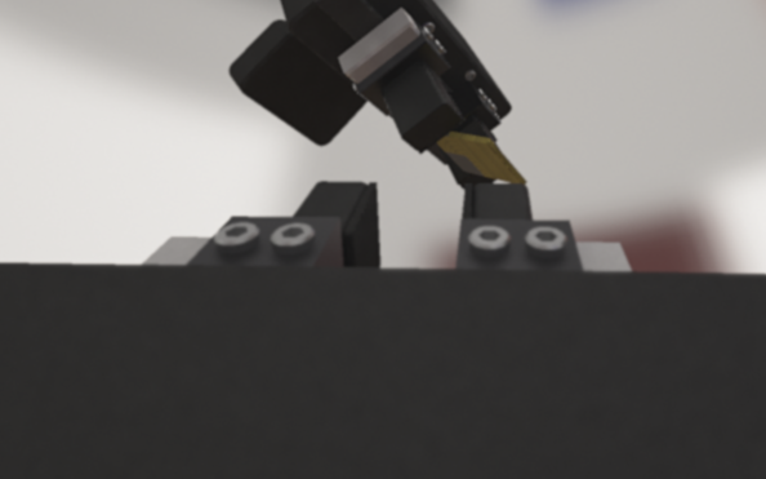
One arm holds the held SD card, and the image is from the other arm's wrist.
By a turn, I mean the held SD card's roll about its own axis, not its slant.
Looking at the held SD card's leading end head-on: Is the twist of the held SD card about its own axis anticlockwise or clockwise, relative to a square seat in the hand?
Clockwise

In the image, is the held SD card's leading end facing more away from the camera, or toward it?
Toward

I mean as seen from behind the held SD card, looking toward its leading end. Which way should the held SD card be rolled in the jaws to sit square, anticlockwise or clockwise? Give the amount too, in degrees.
8° clockwise

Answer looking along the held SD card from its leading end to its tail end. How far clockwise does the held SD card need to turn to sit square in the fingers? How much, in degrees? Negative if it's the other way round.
-8

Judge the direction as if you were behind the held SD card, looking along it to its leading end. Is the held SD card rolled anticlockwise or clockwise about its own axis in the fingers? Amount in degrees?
8° anticlockwise
